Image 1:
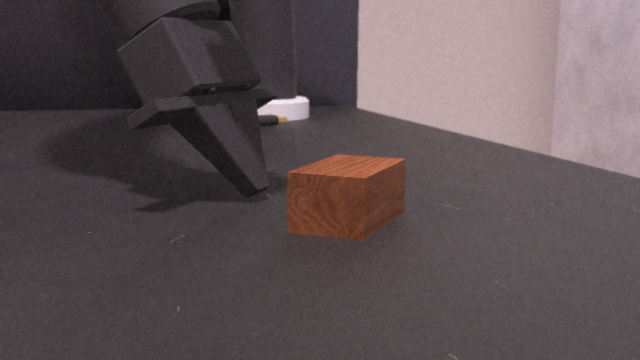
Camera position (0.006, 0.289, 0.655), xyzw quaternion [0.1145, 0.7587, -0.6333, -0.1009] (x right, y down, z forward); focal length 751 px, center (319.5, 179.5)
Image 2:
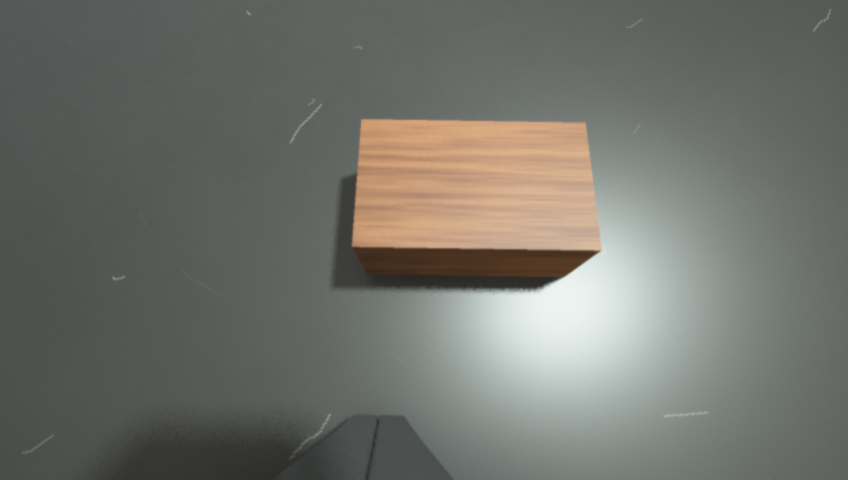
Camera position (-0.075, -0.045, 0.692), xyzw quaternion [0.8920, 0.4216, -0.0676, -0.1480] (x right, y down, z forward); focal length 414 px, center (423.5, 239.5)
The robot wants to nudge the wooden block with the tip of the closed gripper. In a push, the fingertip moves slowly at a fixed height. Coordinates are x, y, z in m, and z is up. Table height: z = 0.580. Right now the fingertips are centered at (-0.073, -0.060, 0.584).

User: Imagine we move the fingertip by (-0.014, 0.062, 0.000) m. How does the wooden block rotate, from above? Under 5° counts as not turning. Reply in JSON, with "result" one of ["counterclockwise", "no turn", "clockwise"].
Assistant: {"result": "counterclockwise"}

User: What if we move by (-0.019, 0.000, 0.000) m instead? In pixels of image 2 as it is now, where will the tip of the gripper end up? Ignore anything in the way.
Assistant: (332, 365)

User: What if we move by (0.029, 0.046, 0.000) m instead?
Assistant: (600, 398)

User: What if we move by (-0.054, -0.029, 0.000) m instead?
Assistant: (159, 329)

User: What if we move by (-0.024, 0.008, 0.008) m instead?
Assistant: (340, 325)
